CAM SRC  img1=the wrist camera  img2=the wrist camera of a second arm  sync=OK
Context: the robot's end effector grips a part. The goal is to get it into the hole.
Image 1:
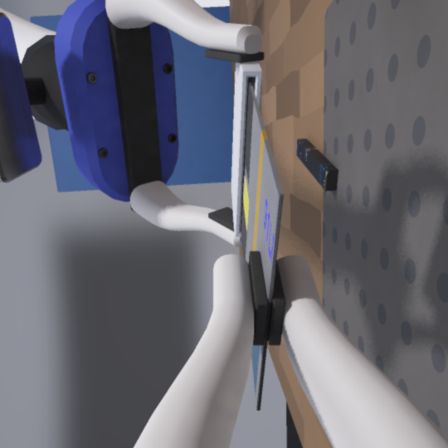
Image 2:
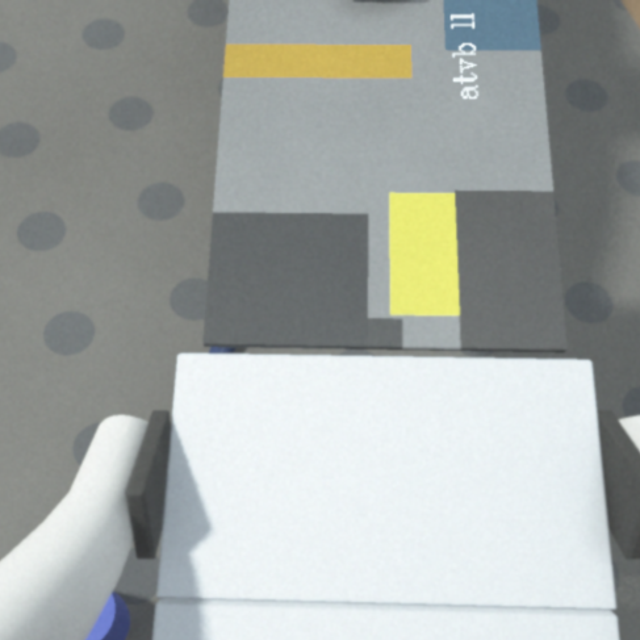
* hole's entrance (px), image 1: (247, 162)
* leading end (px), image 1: (245, 165)
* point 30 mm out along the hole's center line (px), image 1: (252, 198)
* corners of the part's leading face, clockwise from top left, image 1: (248, 87), (251, 87), (243, 231), (241, 230)
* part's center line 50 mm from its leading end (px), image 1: (255, 234)
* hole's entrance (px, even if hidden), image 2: (381, 365)
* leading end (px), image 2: (383, 349)
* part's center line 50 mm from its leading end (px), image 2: (382, 82)
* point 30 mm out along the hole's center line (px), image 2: (380, 196)
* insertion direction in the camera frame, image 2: [-0.03, 0.95, -0.30]
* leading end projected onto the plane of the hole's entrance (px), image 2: (383, 363)
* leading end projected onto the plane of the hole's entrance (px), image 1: (245, 163)
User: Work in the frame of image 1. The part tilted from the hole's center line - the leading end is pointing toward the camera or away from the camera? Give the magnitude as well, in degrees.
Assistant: 0 degrees
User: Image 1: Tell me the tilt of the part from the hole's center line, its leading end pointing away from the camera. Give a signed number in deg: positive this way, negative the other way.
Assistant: 0
